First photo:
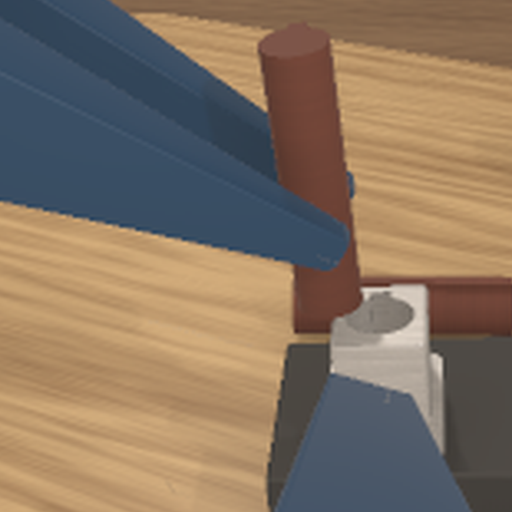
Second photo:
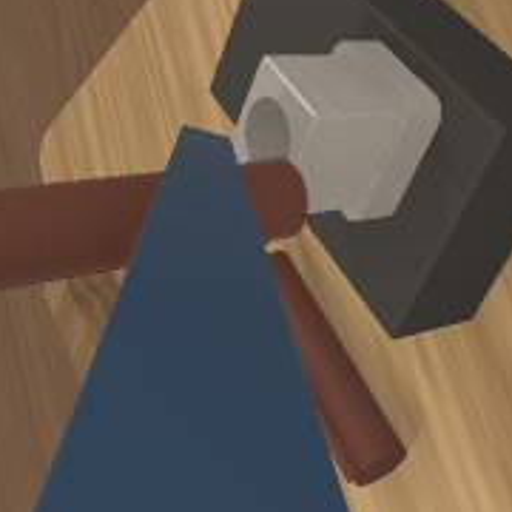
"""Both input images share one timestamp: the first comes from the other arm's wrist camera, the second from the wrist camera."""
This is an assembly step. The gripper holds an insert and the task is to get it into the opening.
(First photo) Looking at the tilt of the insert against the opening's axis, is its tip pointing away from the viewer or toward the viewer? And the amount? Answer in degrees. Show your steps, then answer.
If it were straight, the insert would be seen about 59° from end-on
It's seen about 58° from end-on
Its back end leans 59 - 58 = 1° toward the viewer, so its tip points away from the viewer
Answer: away, 1 deg
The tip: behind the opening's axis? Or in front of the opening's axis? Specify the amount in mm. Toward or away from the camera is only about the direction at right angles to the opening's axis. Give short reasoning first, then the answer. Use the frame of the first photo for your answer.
The first photo: tip at (330, 300), opening at (379, 315)
The second photo: tip at (283, 198), opening at (266, 136)
Let g be the gap along the axis, d the offset away from the first photo's camera, and s the offset to the right in the first photo
s ≈ -7.7 mm
In the first photo it looks 2.9 mm out along the axis: 0.85 g + 0.53 d + 0.01 s = 2.9
In the second photo it looks 8.5 mm across the axis (down is positive): 0.81 d - 0.58 s = 8.5
Solving: g = 0.4 mm, d = 5.0 mm
Answer: behind, 5.0 mm
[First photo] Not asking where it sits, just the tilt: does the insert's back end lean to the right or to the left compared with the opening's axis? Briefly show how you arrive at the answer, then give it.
Tip at (330, 300)
30 mm back along its center line: (307, 134)
If it were straight, that would be at (314, 131)
The difference has a component of 8.0 px to the left
At about 6.62 px/mm, that's 8.0 / 6.62 = 1.2 mm
Its back end leans asin(1.2 / 30) = 2° that way, so its tip points to the right
Answer: left
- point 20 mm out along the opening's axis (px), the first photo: (371, 204)
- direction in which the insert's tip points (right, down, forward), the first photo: [0.09, 0.81, 0.58]
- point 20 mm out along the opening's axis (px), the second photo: (139, 146)
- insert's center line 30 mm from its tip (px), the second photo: (82, 225)
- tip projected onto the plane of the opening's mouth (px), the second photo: (285, 198)
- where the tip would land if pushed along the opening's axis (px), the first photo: (330, 303)
